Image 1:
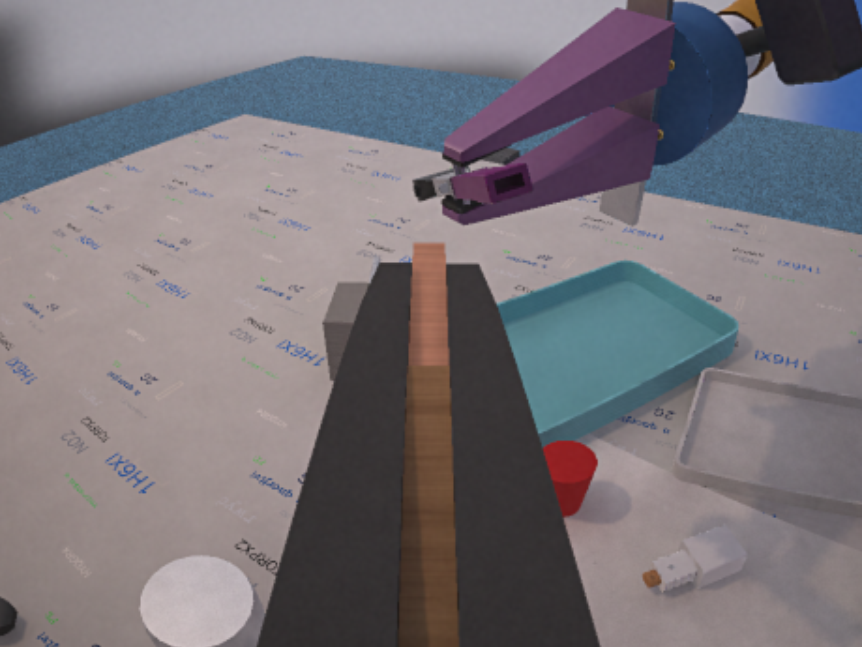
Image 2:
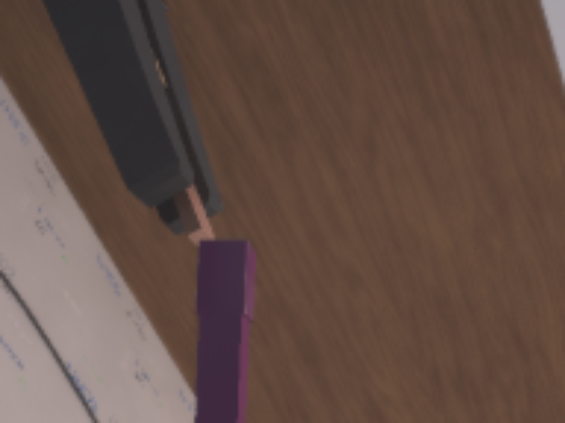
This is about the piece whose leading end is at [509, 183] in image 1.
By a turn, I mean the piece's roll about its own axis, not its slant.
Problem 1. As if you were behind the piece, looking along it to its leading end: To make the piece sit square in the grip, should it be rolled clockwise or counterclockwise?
counterclockwise
